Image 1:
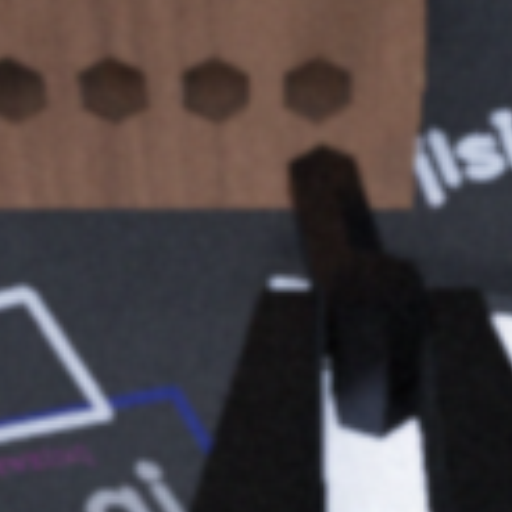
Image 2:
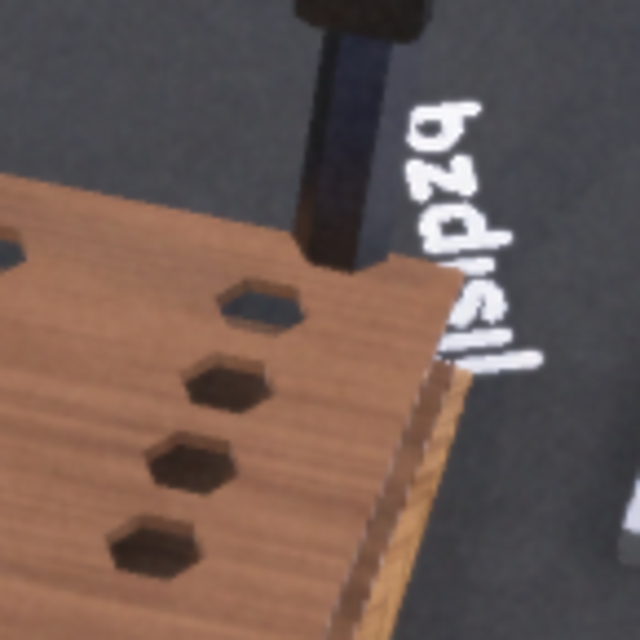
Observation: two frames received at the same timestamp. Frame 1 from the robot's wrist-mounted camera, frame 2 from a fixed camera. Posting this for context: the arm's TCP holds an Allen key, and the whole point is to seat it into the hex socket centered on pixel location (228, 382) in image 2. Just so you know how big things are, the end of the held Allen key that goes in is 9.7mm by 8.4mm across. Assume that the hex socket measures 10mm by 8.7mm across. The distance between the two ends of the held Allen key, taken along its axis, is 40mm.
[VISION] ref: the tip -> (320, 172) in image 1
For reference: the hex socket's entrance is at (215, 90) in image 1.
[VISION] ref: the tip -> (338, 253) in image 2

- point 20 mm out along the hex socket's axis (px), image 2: (237, 207)
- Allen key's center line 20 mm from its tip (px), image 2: (370, 61)
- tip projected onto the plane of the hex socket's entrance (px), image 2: (333, 319)
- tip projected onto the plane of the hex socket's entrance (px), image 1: (320, 139)
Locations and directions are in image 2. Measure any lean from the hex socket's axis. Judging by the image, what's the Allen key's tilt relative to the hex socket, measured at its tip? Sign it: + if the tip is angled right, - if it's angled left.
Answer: -4.8°
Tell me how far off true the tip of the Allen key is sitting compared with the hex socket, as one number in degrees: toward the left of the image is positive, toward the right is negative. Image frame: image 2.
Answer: 4.8°
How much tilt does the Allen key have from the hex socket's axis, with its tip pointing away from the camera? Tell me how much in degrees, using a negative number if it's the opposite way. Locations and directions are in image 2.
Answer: -7.6
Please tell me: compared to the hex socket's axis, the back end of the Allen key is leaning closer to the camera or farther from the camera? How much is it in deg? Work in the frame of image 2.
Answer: farther, 7.6°
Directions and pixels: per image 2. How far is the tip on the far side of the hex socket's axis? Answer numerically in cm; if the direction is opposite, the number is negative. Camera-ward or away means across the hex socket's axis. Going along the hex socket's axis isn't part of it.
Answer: 1.14
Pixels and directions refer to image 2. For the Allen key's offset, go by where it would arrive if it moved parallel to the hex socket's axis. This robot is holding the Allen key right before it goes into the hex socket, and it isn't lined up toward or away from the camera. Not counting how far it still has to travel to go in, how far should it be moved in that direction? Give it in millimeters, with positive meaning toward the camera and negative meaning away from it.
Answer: +11.4 mm
